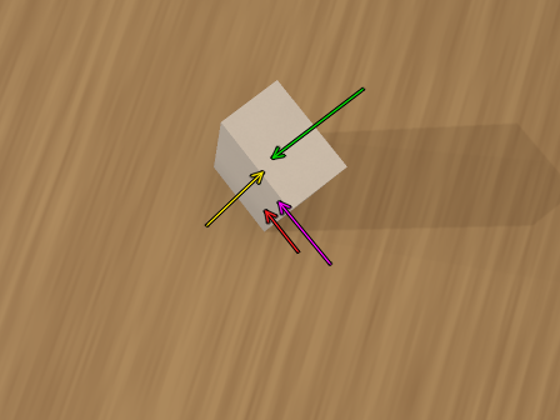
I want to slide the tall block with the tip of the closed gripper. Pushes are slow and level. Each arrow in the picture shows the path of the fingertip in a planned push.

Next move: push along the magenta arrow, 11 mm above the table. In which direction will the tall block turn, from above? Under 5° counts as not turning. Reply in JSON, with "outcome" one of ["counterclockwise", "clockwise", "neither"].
{"outcome": "neither"}
